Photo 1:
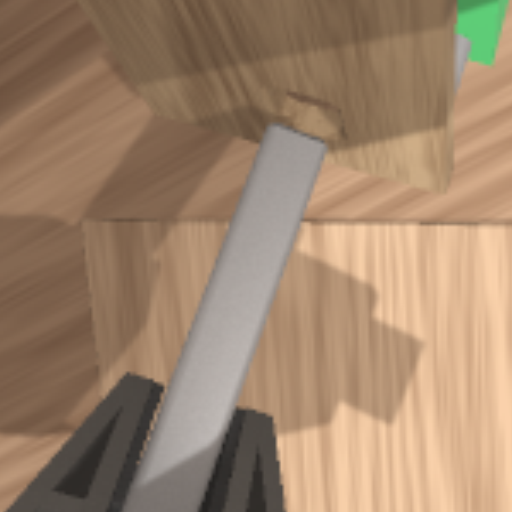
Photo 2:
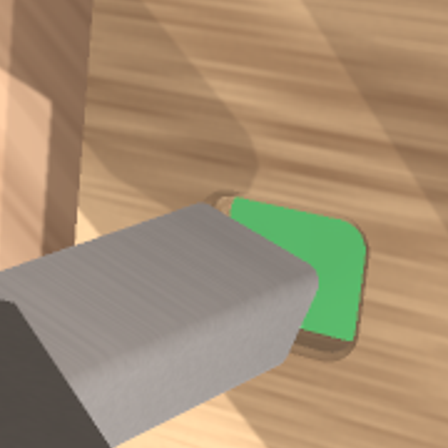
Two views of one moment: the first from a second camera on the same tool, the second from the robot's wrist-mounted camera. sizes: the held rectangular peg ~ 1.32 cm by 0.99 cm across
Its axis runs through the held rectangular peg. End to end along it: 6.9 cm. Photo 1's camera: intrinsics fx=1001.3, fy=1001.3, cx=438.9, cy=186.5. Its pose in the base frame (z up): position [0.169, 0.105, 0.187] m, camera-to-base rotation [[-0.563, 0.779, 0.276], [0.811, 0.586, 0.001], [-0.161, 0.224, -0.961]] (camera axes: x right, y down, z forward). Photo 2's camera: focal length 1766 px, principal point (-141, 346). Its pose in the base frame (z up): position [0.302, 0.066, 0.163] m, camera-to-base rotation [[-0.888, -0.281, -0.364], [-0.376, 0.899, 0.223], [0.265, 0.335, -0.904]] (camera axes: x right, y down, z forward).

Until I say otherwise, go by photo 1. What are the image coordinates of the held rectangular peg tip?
(294, 141)
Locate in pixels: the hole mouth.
(305, 114)
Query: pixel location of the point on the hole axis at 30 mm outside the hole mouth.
(240, 290)
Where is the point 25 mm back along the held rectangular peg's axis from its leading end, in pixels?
(240, 288)
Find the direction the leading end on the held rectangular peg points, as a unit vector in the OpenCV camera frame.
[0.28, -0.91, 0.32]
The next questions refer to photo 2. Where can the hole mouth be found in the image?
(275, 275)
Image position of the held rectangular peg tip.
(241, 281)
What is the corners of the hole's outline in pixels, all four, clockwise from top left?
(205, 192), (365, 227), (347, 361), (192, 319)
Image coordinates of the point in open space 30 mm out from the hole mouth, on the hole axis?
(76, 360)
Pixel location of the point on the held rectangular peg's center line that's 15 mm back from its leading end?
(145, 322)
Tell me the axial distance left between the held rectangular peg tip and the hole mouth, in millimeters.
4.6
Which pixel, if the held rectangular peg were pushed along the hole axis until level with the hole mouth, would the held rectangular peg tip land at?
(268, 270)
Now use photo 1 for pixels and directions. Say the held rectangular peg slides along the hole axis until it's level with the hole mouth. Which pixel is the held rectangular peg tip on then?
(304, 116)
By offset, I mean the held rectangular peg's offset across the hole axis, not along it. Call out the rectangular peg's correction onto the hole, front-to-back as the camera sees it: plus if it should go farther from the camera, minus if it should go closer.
-0.7 mm
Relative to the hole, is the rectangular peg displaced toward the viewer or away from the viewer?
Away from the viewer
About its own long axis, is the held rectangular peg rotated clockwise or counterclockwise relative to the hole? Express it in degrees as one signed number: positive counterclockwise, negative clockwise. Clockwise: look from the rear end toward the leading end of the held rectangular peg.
-17
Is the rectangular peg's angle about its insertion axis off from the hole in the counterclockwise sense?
No.
